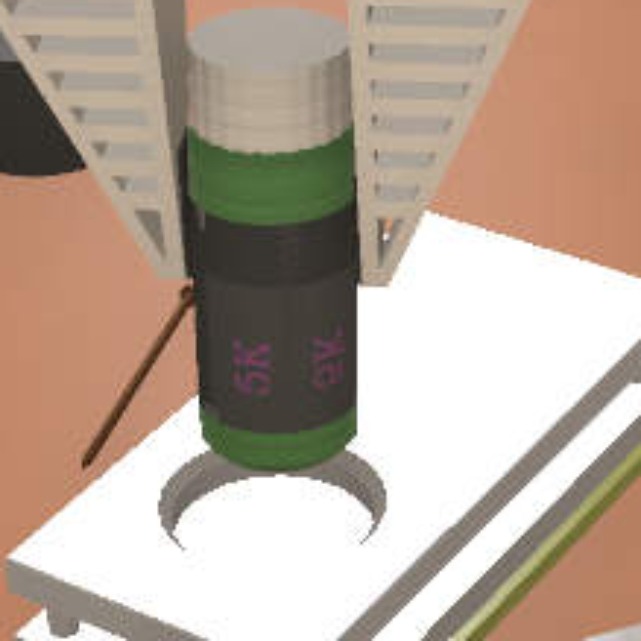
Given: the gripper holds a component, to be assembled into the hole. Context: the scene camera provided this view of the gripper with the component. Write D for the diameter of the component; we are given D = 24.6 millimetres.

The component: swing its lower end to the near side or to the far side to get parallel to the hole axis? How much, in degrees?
5 deg to the far side
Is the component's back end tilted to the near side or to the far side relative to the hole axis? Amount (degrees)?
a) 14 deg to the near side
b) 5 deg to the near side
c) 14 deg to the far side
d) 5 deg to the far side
d
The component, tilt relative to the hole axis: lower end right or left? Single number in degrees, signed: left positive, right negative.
1
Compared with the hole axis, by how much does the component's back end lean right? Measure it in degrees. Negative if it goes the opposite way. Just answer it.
1
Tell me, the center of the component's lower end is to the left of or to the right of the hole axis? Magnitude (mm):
1.6 mm right
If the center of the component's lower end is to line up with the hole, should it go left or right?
Left
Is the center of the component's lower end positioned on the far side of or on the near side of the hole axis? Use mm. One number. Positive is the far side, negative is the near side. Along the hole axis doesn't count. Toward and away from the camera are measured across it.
12.4
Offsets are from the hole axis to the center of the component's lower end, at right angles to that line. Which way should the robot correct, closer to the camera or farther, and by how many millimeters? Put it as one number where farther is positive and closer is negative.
-12.4 mm
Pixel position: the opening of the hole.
(272, 501)
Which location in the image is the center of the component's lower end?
(279, 438)
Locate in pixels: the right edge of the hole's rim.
(374, 496)
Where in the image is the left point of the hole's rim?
(170, 507)
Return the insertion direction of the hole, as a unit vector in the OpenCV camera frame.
[0.05, 0.71, 0.70]
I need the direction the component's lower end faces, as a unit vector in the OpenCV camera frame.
[0.03, 0.78, 0.63]
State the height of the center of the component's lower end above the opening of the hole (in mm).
2.9
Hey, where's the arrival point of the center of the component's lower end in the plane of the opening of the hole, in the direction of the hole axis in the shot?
(280, 453)
